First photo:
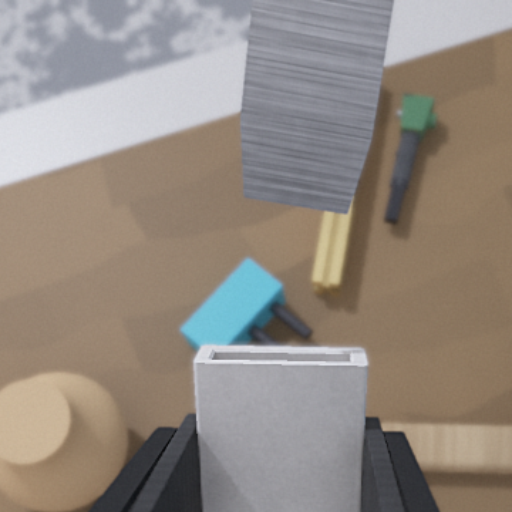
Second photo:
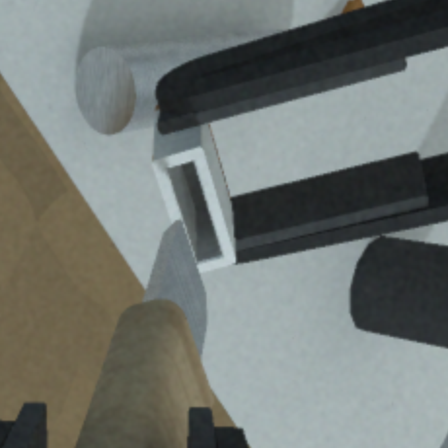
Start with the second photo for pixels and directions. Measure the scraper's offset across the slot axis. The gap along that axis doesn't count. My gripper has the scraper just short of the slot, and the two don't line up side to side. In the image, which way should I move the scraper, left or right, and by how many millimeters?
Right, 0.8 mm

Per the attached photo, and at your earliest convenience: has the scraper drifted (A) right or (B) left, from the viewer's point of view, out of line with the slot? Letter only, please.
B

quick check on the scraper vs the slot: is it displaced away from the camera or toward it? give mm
toward the camera, 1.5 mm

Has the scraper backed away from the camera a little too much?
No

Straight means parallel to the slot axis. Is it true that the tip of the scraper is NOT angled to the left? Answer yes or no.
yes

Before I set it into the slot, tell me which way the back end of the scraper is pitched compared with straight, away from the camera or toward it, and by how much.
Toward the camera by 7°
